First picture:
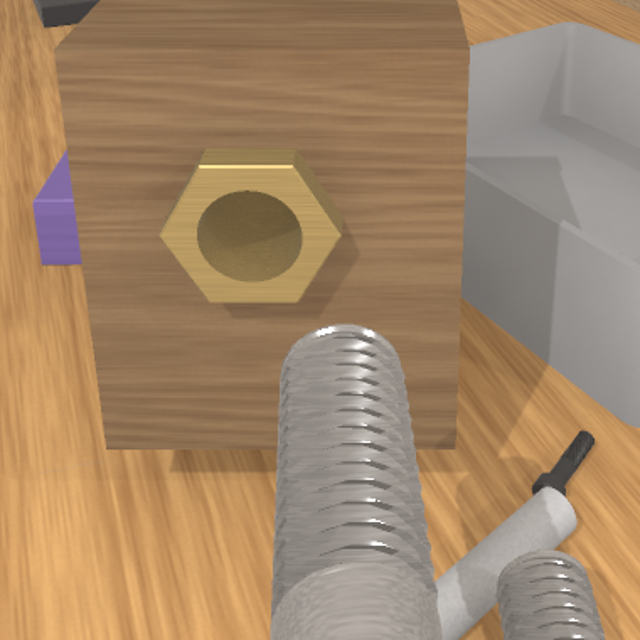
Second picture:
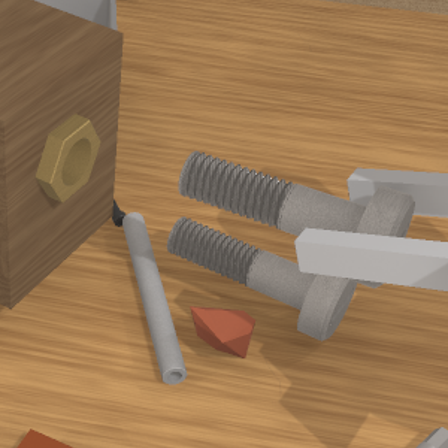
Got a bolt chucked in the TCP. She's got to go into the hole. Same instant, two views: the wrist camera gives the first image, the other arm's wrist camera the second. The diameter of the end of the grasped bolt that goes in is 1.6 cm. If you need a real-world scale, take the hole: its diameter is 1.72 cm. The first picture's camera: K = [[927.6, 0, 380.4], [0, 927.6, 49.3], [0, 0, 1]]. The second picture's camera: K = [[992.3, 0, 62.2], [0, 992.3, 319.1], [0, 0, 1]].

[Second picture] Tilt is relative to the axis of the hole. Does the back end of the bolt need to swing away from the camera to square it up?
No
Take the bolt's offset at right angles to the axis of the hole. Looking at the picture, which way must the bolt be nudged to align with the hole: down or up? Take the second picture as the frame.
Down
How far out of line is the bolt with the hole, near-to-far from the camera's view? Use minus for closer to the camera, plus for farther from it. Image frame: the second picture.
+11.6 mm
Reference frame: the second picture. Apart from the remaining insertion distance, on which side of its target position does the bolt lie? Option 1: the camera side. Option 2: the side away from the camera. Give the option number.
2
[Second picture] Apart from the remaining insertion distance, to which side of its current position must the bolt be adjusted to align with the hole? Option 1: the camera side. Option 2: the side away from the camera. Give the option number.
1
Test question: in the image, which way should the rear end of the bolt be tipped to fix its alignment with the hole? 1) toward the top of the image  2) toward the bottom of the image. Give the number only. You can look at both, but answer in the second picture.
2
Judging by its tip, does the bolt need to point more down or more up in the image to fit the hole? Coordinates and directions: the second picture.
up
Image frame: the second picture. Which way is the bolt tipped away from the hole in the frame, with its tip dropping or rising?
dropping
